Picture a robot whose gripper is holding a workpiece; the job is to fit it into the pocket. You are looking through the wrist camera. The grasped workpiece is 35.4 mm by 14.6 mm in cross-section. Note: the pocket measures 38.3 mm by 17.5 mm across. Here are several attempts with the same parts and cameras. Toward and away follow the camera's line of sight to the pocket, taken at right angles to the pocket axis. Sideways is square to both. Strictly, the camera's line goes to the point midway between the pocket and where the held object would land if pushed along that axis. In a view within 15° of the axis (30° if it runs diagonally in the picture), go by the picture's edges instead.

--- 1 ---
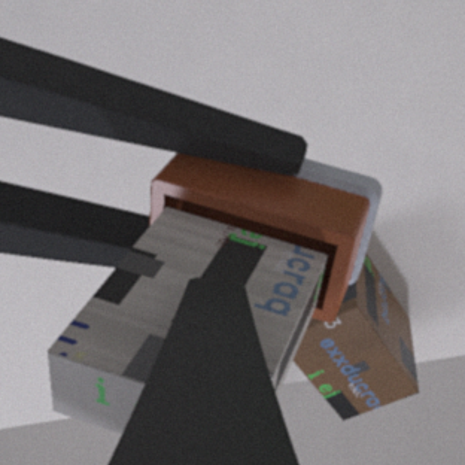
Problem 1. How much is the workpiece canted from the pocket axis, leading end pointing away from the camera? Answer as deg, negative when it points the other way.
0.0

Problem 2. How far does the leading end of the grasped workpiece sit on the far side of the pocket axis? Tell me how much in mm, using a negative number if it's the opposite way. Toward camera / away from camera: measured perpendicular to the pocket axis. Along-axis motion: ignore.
0.0

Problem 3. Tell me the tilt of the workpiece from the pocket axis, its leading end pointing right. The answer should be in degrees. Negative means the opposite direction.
0.0
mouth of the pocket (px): [245, 253]

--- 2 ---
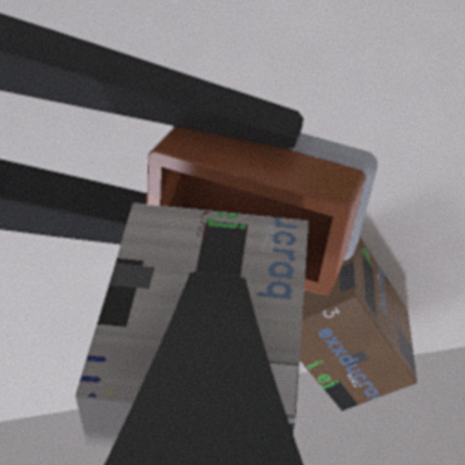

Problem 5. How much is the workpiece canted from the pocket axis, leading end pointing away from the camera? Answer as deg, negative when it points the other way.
-1.7

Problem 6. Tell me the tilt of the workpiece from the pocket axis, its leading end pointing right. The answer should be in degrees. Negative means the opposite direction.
-15.7
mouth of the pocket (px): [241, 226]

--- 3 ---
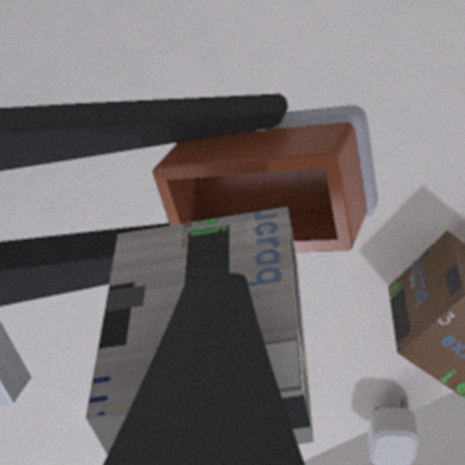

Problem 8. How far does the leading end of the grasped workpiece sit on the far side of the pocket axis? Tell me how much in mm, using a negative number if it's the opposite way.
+1.8

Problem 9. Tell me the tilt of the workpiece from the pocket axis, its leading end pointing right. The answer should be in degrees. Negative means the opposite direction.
-19.2
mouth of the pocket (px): [251, 209]

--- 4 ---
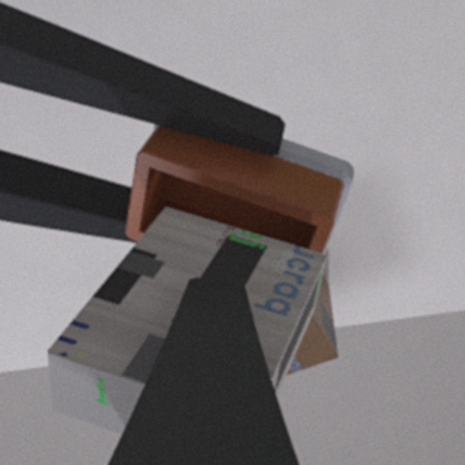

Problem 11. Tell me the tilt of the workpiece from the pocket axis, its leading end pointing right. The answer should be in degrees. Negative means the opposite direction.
+5.4
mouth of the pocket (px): [225, 228]
